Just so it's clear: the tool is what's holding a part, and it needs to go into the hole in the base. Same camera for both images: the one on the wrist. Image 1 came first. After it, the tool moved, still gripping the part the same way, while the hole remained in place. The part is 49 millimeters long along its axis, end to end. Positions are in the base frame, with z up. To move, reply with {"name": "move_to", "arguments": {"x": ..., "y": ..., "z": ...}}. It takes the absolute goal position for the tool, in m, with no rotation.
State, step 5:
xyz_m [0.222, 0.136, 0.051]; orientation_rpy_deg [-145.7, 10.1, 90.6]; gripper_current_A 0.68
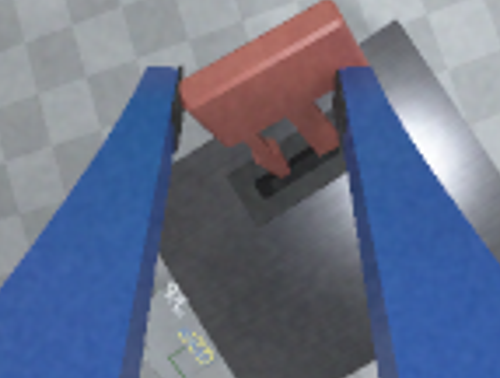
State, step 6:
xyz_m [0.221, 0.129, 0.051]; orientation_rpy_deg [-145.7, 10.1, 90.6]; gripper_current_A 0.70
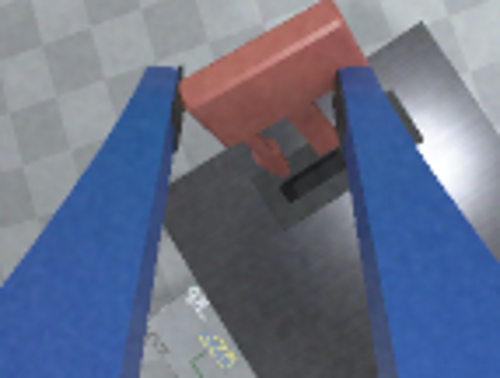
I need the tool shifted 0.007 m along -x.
{"name": "move_to", "arguments": {"x": 0.214, "y": 0.129, "z": 0.051}}
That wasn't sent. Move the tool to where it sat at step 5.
{"name": "move_to", "arguments": {"x": 0.222, "y": 0.136, "z": 0.051}}
